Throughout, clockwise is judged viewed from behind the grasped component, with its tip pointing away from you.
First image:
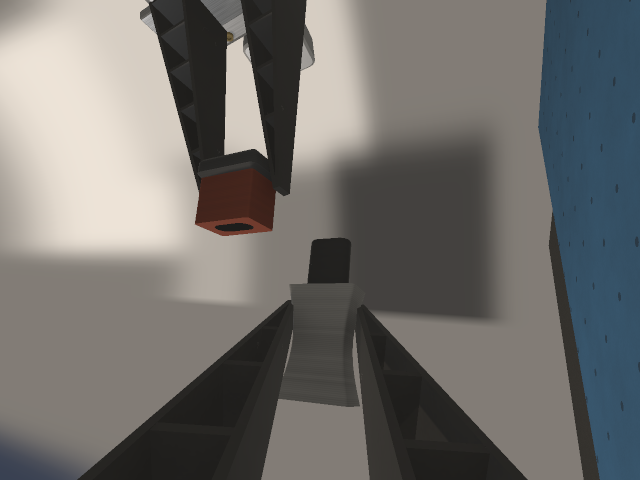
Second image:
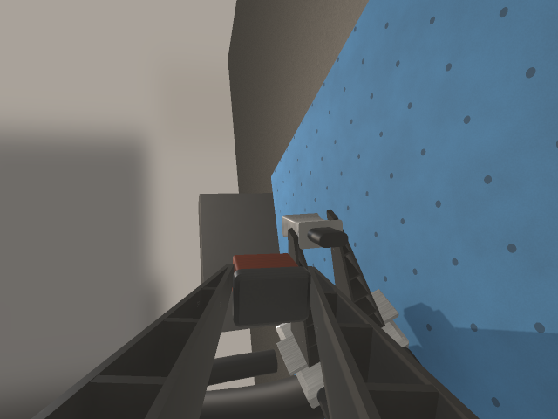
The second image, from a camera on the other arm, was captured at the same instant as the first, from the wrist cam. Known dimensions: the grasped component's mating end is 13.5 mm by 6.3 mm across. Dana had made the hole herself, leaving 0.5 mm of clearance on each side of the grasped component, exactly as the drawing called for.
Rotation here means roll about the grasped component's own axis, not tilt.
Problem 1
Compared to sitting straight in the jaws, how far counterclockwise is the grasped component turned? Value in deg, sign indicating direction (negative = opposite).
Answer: 22
